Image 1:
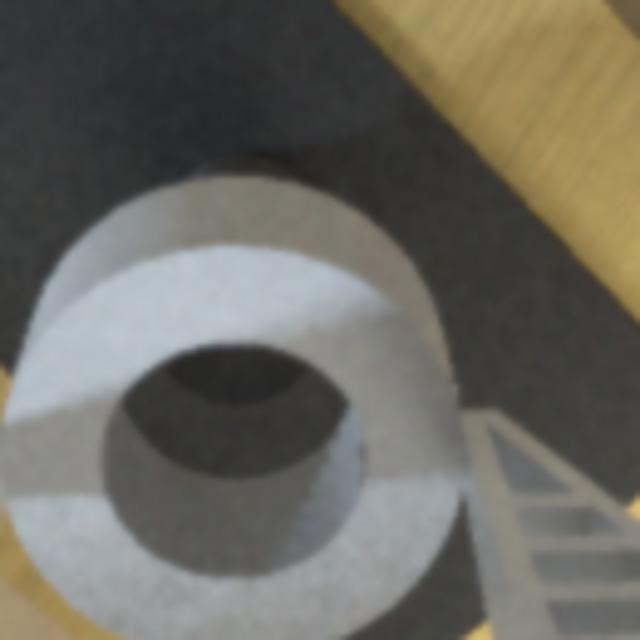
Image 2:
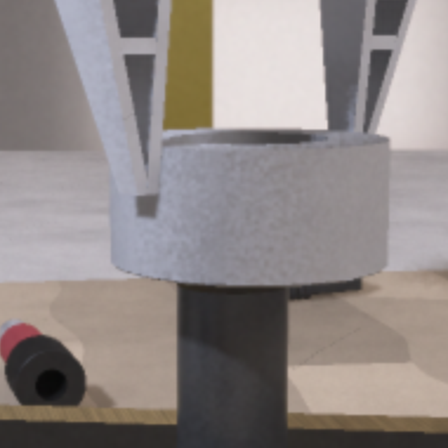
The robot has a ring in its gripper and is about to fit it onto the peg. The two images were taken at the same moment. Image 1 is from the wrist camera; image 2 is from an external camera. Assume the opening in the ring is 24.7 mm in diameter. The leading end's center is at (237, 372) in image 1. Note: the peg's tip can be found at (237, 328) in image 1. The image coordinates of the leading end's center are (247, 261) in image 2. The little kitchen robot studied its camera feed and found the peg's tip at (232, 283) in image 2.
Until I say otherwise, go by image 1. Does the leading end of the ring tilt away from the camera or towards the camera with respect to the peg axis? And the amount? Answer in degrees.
towards, 0.1°
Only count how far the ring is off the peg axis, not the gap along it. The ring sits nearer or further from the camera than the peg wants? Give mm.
Further, 3.2 mm.
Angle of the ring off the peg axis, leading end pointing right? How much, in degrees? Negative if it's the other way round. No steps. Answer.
0.0
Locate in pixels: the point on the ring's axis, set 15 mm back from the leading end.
(234, 440)
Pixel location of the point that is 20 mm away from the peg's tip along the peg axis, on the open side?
(234, 415)
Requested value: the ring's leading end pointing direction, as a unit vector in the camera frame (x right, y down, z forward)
[-0.04, -0.31, 0.95]
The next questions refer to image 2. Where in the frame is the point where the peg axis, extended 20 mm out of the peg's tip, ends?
(233, 158)
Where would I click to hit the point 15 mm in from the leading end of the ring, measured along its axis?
(248, 166)
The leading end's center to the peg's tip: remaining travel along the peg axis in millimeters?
4.0 mm
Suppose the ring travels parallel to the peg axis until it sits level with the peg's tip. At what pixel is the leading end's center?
(247, 286)
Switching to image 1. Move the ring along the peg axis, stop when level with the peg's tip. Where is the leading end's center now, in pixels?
(237, 356)
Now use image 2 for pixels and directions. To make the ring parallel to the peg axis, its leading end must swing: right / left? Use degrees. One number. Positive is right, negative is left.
0.1
